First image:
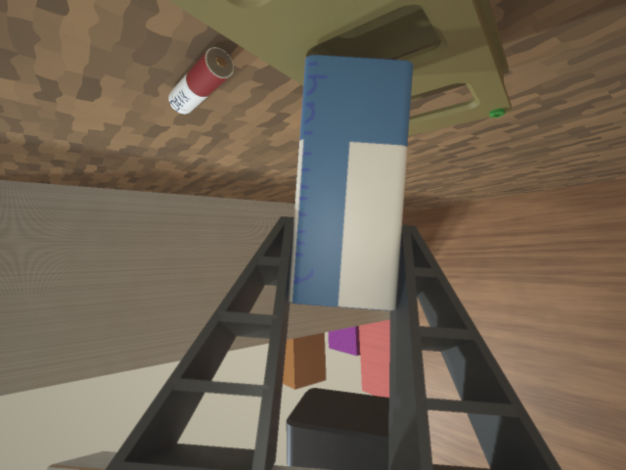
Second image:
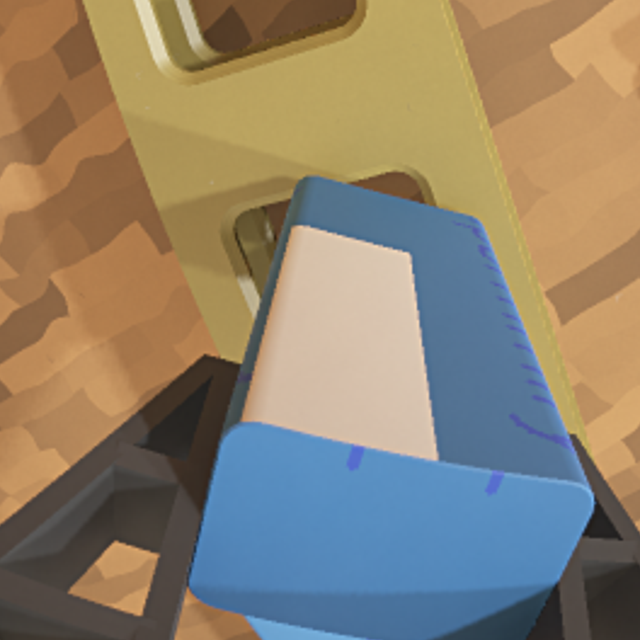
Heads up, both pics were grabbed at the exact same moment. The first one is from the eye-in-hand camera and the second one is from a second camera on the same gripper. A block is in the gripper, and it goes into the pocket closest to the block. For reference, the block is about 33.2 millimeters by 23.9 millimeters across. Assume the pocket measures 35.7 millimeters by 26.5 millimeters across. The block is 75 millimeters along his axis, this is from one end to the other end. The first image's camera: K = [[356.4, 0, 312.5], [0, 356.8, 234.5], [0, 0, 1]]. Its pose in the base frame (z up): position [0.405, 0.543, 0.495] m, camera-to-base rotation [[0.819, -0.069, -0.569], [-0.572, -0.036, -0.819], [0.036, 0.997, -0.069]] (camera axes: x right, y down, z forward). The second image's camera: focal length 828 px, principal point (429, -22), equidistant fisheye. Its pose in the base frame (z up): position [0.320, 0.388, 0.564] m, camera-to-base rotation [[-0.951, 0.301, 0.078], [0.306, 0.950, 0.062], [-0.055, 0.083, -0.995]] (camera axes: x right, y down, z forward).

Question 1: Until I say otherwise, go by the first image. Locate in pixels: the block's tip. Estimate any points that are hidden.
(356, 74)
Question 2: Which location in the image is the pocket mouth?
(376, 52)
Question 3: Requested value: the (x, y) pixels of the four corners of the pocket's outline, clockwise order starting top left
(306, 54), (417, 5), (444, 51), (347, 85)
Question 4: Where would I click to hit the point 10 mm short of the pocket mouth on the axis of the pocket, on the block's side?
(377, 83)
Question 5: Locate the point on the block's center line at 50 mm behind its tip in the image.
(345, 225)
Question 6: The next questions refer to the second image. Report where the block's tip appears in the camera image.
(376, 259)
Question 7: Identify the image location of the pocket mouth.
(339, 261)
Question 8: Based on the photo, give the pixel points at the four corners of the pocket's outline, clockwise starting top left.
(223, 218), (411, 168), (457, 300), (274, 343)
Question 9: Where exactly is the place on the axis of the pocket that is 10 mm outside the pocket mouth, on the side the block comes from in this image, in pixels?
(330, 285)
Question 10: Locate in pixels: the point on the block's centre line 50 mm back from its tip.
(380, 416)
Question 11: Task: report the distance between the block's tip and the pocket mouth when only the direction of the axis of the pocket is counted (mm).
4.6 mm
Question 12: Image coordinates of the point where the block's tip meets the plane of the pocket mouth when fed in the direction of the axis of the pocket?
(379, 249)
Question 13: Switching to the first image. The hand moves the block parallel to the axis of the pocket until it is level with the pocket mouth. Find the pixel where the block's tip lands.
(355, 61)
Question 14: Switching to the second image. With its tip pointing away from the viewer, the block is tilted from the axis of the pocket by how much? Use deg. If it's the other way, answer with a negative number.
4
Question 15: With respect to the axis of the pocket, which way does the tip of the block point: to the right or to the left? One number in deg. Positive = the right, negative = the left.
-6
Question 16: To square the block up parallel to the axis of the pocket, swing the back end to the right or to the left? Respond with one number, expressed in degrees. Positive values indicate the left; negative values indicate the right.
6
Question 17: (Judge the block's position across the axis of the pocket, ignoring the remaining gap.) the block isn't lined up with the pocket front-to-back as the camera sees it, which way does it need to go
back, away from the camera
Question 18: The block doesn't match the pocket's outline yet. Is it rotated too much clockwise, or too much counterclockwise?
It's rotated too much clockwise.
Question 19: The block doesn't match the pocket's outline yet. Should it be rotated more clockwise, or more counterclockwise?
It should be rotated more counterclockwise.
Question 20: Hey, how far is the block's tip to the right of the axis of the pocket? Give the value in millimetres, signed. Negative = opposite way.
6.0
